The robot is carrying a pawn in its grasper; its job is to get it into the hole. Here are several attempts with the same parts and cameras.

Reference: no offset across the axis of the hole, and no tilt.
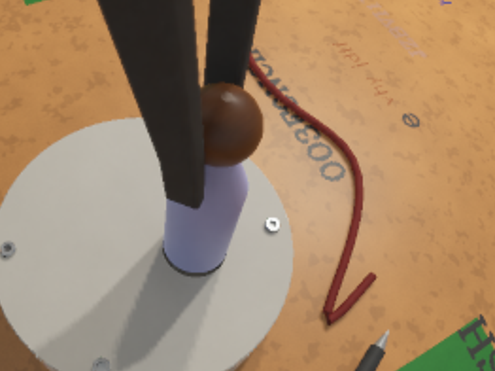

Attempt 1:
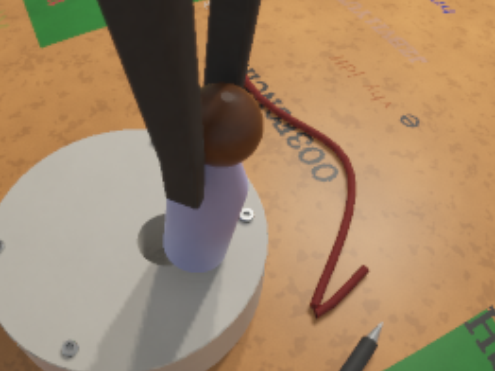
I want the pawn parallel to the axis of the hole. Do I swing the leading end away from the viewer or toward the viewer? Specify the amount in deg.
toward, 8.5°
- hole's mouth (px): [168, 238]
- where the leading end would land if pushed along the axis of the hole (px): [196, 250]

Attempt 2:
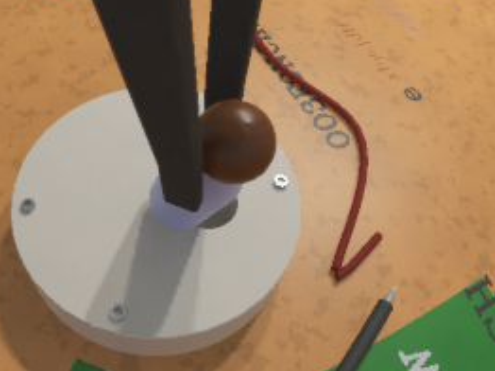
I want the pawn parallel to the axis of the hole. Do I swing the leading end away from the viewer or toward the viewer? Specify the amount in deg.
toward, 17.8°
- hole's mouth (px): [207, 201]
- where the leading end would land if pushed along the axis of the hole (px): [179, 205]

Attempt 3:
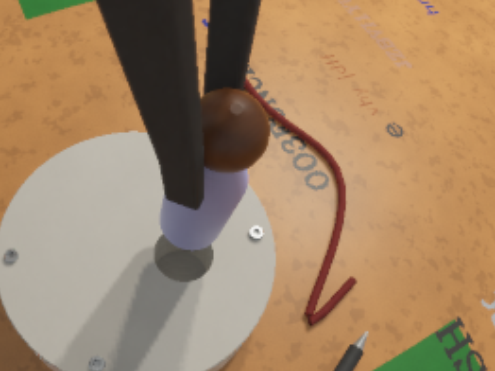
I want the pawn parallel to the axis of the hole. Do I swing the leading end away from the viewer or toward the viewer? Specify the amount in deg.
toward, 8.5°
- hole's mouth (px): [183, 253]
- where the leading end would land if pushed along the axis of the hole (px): [187, 241]

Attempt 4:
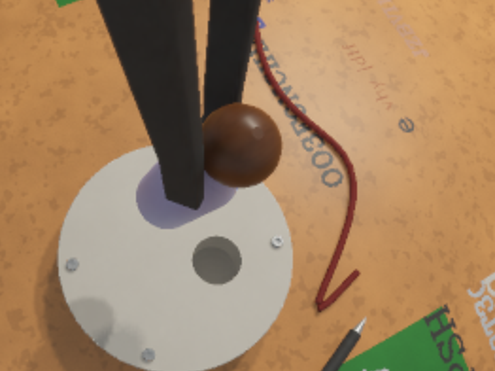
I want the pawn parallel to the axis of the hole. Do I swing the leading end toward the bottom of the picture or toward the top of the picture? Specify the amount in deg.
down, 6.8°
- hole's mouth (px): [217, 260]
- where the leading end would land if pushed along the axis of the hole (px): [165, 236]

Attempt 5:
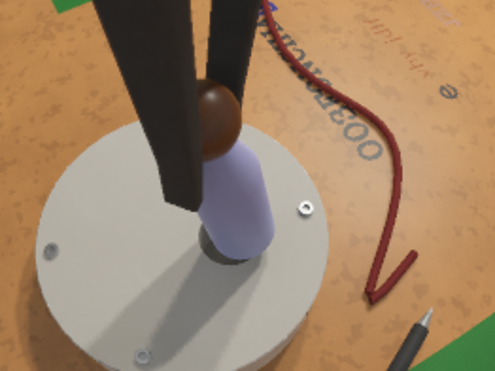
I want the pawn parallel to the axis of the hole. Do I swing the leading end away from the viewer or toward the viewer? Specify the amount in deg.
toward, 2.0°
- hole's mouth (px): [230, 235]
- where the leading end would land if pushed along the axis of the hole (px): [242, 237]

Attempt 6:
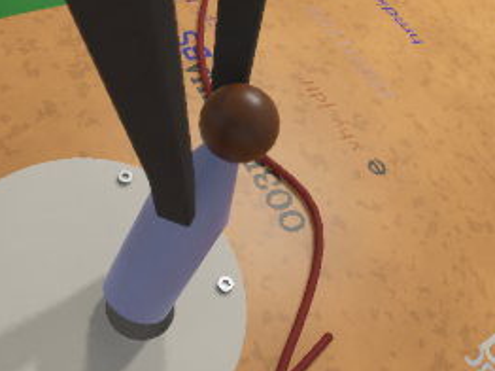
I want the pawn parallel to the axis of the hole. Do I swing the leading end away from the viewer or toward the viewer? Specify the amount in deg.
away, 26.7°
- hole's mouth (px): [140, 306]
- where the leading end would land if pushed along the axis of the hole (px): [133, 304]

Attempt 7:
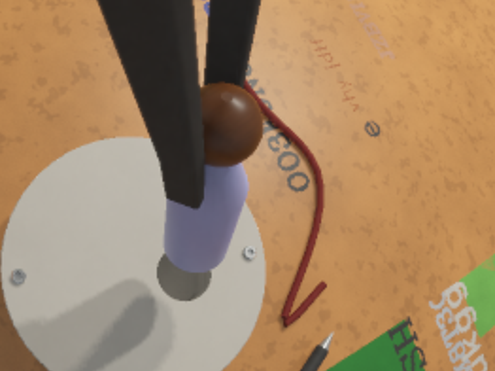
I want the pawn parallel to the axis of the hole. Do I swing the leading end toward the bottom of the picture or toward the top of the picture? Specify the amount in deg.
up, 13.8°
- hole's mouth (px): [184, 273]
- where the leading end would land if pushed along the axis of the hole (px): [174, 258]
